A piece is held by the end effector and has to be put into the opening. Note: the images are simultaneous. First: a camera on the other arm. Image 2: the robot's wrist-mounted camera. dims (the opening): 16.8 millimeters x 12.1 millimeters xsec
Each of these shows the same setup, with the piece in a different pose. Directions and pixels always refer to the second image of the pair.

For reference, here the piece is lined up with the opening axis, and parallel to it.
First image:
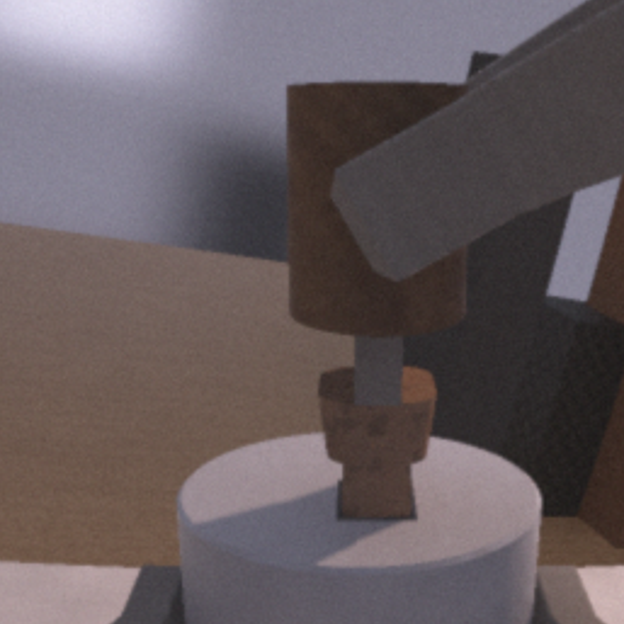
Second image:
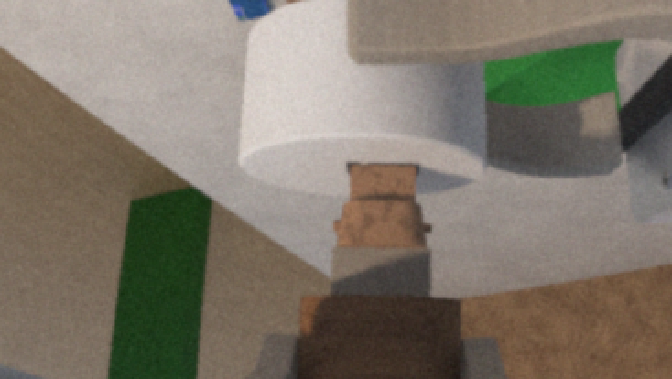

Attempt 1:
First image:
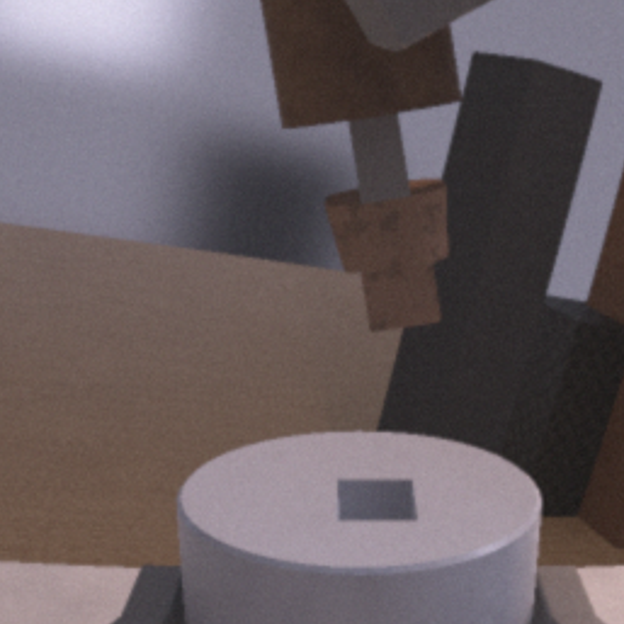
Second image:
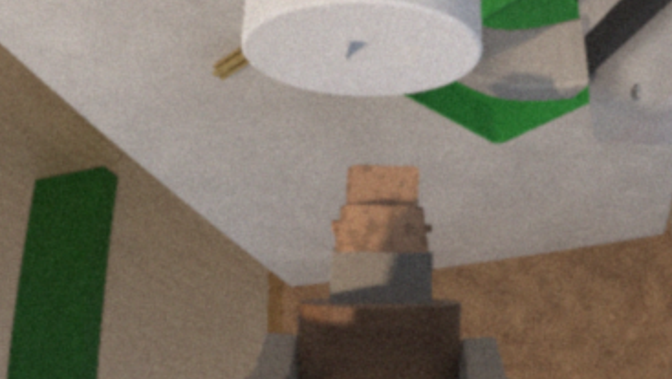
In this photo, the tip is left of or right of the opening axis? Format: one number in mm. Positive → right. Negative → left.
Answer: 0
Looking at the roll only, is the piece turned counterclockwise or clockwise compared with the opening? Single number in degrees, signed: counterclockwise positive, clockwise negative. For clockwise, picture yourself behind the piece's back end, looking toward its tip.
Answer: 0
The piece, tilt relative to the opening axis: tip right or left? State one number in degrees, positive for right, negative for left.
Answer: 0
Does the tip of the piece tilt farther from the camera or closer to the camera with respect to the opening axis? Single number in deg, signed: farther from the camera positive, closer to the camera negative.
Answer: -9
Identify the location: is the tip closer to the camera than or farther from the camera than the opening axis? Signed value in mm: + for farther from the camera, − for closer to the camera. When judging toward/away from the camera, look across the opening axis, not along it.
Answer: -4
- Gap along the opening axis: 29 mm
